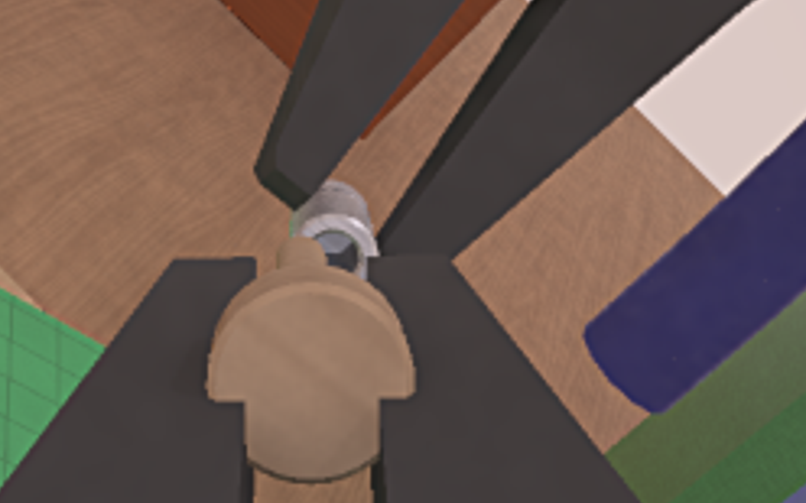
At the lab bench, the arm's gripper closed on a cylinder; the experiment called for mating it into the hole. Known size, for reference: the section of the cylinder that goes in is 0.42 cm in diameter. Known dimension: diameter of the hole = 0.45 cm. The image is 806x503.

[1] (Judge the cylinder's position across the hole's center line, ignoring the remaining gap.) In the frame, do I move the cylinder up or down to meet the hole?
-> down
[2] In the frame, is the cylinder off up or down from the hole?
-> up
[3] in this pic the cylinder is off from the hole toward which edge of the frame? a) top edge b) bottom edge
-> a
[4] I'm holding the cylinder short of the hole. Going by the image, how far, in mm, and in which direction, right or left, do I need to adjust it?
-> 3 mm, right
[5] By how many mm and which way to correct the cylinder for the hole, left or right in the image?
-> 3 mm right
